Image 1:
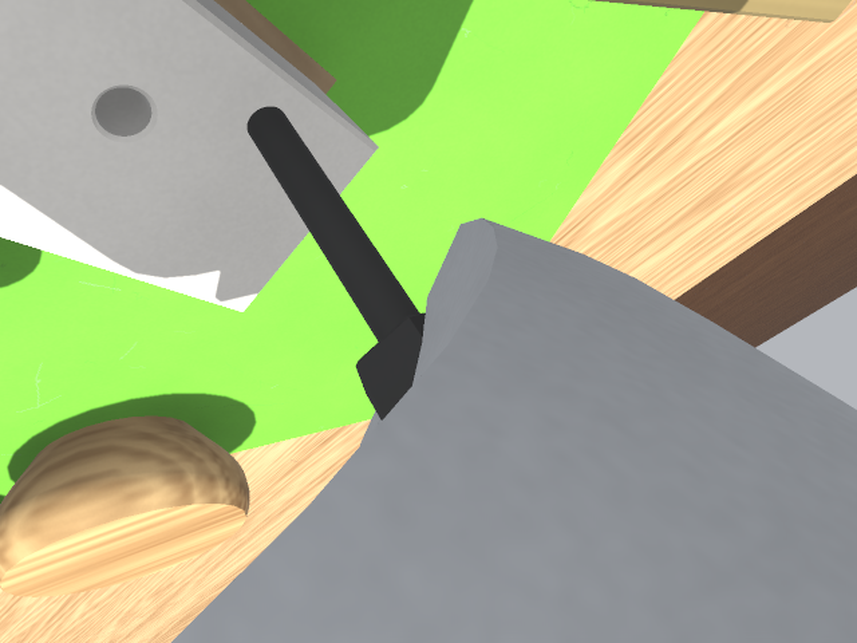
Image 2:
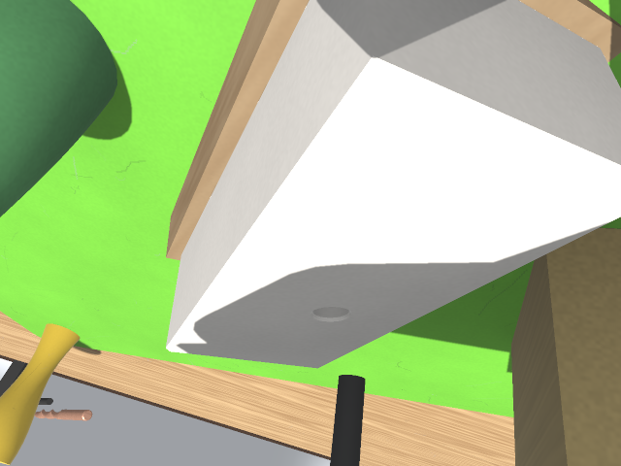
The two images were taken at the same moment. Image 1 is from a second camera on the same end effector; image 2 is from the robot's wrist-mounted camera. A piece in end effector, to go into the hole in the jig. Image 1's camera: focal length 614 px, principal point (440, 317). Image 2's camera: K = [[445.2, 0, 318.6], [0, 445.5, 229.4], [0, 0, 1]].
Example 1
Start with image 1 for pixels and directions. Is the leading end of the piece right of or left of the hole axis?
right
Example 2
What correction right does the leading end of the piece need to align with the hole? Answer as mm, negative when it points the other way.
-12.6
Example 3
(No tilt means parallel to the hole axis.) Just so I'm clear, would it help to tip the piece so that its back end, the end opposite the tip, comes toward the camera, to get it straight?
Yes
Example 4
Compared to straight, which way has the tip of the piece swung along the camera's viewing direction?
Toward the camera
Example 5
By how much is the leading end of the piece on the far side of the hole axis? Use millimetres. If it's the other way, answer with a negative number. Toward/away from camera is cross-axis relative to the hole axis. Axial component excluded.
6.1
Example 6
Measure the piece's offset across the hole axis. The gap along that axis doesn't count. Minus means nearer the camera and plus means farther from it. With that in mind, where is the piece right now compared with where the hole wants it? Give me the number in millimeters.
+6.1 mm
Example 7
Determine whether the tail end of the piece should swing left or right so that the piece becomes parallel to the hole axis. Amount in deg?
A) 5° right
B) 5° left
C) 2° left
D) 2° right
A
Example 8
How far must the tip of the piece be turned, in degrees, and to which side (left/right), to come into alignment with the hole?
5 degrees, left
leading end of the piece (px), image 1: (266, 124)
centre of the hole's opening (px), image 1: (125, 114)
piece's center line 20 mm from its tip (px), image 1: (341, 238)
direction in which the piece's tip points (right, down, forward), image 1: [-0.52, -0.74, 0.43]
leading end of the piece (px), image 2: (352, 377)
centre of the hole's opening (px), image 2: (331, 314)
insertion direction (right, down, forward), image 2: [-0.01, -0.86, 0.51]
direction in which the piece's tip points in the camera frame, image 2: [0.12, -0.86, 0.50]
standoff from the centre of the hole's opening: 7.4 mm
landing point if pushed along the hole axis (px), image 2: (350, 338)
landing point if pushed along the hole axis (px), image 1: (242, 95)
